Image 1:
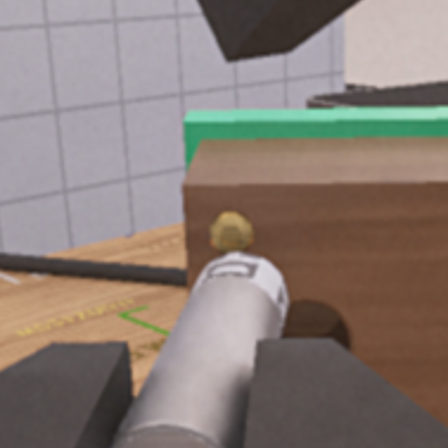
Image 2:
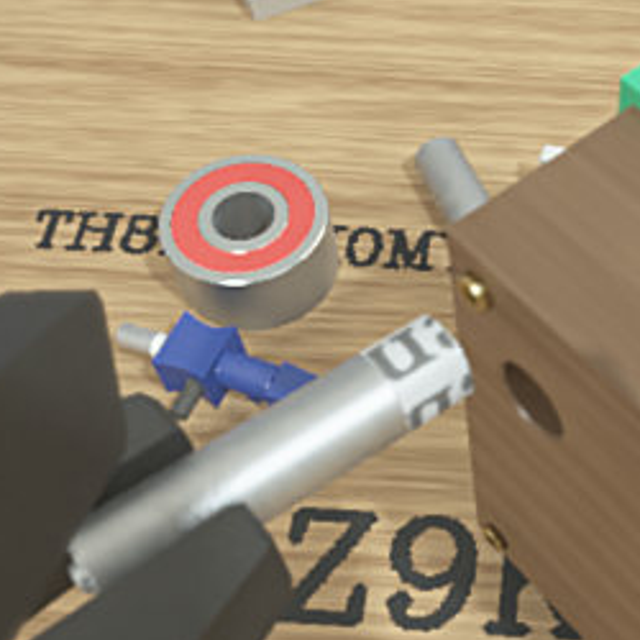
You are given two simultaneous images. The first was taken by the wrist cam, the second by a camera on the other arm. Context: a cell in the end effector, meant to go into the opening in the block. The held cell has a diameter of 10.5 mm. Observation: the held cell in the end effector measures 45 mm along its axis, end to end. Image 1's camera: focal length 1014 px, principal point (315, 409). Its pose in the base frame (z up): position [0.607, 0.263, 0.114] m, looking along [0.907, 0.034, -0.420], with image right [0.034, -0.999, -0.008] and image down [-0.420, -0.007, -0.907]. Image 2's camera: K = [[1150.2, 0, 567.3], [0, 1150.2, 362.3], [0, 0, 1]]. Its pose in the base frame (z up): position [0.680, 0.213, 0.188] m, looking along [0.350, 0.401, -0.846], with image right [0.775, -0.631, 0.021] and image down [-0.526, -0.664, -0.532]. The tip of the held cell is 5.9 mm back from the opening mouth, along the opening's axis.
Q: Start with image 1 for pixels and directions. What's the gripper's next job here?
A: Swing the cell's rear end 4 deg to the right, pivoting on its tip. Move the cell 0.77 cm to the right and 0.79 cm away from the viewer. Then slide it straight in.
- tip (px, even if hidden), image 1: (242, 297)
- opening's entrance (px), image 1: (305, 346)
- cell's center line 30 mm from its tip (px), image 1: (199, 408)
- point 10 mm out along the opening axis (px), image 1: (306, 379)
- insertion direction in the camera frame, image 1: [-0.02, -0.42, 0.91]
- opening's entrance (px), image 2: (530, 401)
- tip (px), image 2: (449, 353)
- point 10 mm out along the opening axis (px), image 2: (465, 450)
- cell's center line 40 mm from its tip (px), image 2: (125, 552)
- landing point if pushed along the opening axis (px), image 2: (488, 324)
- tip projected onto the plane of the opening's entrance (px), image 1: (244, 281)
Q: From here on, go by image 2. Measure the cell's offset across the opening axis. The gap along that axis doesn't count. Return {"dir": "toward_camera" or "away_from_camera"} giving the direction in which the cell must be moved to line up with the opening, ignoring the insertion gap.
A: {"dir": "away_from_camera"}
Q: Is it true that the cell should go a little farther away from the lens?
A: Yes
